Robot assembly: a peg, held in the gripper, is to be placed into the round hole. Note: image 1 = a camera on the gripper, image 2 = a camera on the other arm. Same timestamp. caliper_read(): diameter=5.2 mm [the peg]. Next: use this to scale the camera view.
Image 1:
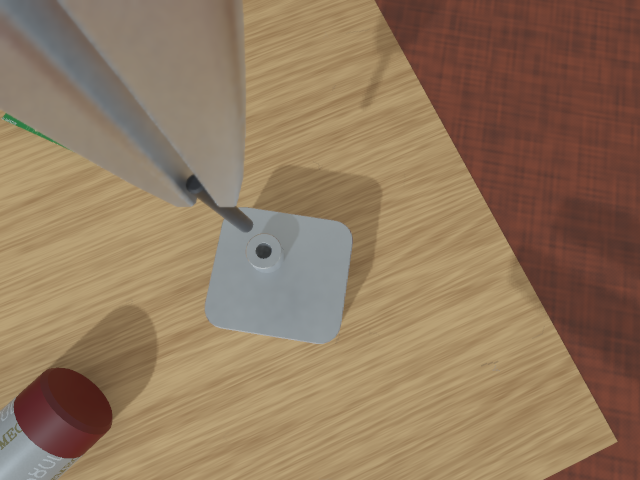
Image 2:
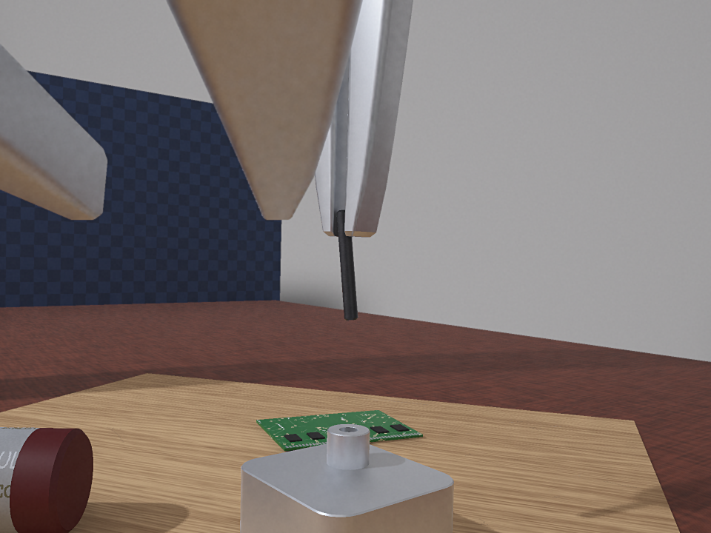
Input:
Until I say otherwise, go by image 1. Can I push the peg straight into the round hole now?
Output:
Not yet. Tilt the peg's top 7.7 degrees right, pivoting on its tip. Then guide it straight in.
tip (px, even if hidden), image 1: (246, 225)
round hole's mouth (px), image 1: (263, 250)
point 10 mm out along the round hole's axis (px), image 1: (260, 246)
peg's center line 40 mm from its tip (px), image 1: (197, 184)
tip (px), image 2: (351, 320)
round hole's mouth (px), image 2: (348, 429)
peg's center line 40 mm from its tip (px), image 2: (343, 214)
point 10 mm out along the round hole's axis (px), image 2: (349, 402)
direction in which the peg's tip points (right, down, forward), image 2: [0.07, 0.99, -0.07]
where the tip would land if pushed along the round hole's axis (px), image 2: (348, 428)
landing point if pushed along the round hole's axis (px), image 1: (262, 249)

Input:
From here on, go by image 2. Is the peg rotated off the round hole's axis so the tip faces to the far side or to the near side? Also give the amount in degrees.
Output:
near side, 5.3 degrees

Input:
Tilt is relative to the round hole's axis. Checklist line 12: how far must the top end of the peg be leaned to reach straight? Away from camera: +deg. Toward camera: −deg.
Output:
-5.3°
